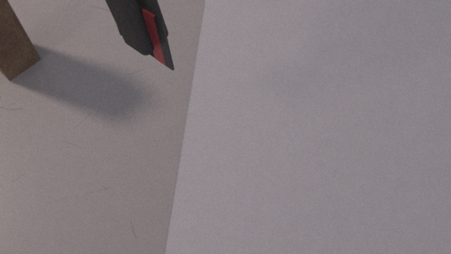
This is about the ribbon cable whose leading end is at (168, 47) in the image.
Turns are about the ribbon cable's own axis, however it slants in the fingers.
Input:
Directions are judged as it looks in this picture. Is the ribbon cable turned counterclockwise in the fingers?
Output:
no
